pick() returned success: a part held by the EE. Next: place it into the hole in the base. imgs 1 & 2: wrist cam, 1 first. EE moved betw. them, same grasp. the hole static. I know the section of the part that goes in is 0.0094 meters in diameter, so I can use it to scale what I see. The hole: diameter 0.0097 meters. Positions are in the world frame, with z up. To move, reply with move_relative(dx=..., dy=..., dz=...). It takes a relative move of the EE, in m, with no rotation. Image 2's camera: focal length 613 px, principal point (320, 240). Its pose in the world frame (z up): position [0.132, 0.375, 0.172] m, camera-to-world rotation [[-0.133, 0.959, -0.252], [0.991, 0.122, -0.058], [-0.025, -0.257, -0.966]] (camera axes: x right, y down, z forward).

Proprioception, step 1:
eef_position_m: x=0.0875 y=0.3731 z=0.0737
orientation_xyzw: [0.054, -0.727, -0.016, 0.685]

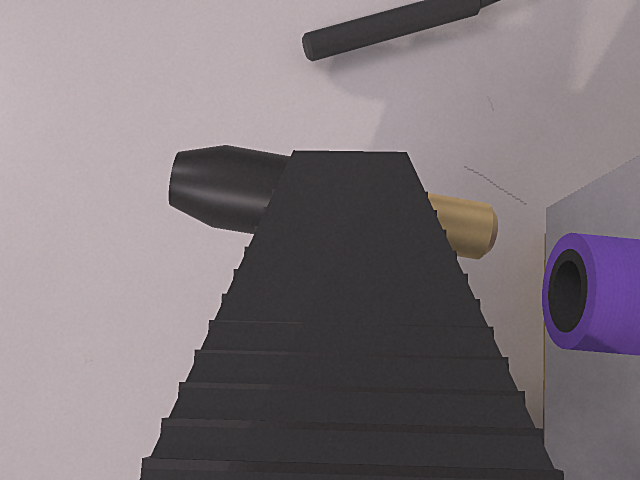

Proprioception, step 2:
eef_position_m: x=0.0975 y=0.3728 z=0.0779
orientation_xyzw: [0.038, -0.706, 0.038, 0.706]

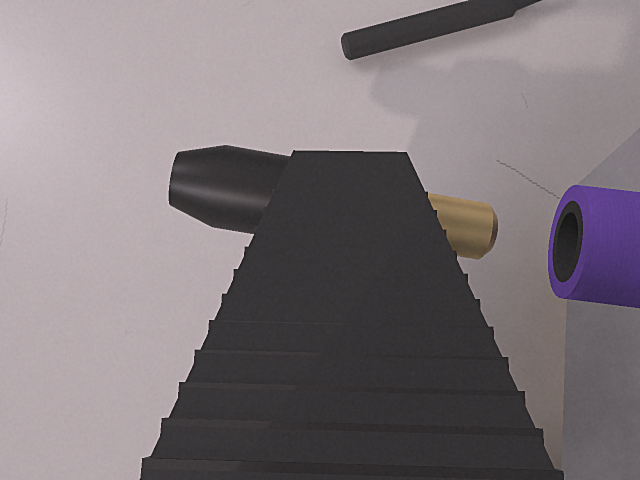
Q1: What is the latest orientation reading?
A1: [0.038, -0.706, 0.038, 0.706]

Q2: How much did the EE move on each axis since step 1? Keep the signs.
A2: x=0.0100 y=-0.0003 z=0.0042
